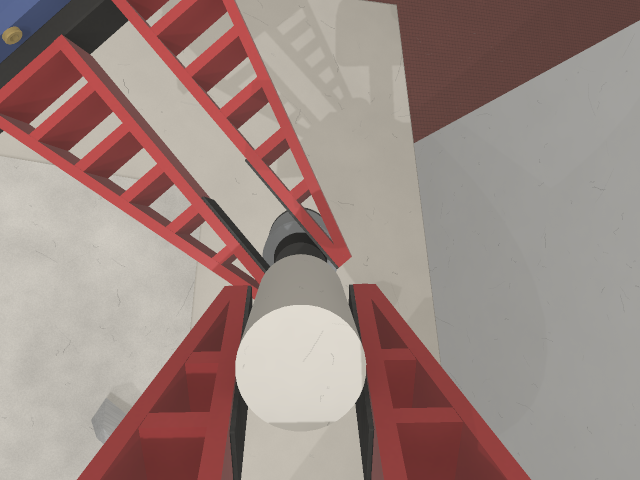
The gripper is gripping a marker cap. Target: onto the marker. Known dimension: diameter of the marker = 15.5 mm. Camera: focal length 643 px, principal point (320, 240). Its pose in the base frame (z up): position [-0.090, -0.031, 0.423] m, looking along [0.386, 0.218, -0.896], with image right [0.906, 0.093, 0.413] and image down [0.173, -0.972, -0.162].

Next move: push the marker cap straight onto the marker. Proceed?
Yes. It's lined up and straight, so push it straight on.

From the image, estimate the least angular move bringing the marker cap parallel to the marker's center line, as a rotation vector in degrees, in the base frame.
[0, 0, 0]

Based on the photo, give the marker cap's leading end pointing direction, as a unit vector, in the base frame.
[0.34, 0.33, -0.88]

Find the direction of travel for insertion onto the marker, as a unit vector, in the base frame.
[0.33, 0.34, -0.88]

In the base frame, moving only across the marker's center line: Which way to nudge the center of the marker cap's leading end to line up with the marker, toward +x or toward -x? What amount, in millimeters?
0 mm

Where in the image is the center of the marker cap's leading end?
(300, 296)

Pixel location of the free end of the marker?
(300, 276)

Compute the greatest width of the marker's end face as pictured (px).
19 px

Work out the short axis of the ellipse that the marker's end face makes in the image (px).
18 px

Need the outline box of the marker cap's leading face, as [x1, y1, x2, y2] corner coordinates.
[258, 254, 343, 338]

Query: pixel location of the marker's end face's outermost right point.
(310, 276)

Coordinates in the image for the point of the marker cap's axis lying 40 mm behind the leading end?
(300, 352)

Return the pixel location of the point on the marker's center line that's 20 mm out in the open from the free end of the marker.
(300, 293)

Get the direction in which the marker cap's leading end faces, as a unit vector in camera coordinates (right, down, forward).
[-0.03, -0.12, 0.99]

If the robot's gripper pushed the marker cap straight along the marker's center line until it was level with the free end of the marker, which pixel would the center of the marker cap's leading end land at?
(300, 278)

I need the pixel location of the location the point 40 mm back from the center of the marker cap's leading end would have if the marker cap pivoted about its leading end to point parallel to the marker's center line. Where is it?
(301, 353)

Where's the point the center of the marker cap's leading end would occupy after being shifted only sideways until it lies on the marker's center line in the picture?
(300, 294)
